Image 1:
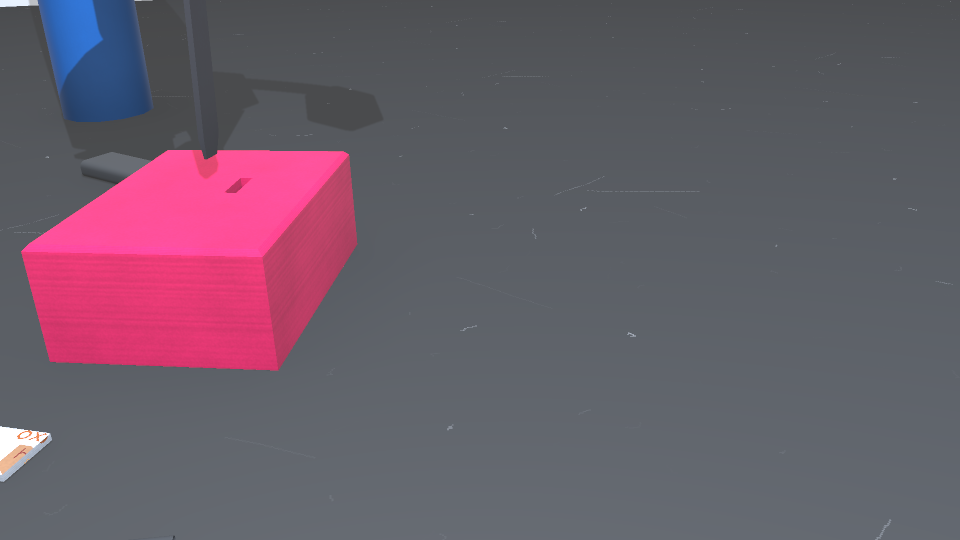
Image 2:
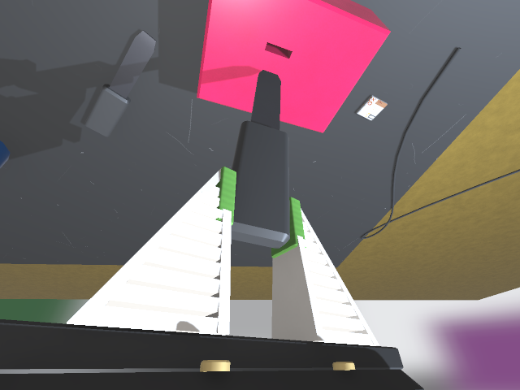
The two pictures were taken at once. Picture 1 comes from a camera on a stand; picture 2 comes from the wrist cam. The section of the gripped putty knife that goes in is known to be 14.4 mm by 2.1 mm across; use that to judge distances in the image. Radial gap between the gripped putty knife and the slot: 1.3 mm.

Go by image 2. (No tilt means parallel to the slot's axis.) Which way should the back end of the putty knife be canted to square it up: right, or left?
It should be canted right.

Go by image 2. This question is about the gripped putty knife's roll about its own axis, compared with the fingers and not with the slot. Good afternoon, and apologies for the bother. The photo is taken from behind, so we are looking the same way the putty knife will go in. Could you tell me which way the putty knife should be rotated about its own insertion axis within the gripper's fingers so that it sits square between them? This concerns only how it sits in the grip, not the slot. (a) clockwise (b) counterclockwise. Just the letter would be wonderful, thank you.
a

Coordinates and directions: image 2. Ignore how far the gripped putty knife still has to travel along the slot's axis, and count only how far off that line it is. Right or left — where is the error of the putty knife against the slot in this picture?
Left

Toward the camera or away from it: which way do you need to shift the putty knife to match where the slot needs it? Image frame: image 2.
Toward

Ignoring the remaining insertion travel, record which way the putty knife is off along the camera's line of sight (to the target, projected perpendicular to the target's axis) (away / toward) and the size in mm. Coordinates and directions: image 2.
Away, 7.9 mm

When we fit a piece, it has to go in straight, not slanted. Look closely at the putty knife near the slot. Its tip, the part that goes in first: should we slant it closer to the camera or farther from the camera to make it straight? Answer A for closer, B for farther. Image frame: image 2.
A

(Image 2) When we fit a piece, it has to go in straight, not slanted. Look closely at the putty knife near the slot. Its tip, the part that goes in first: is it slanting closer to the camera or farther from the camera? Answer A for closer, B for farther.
B
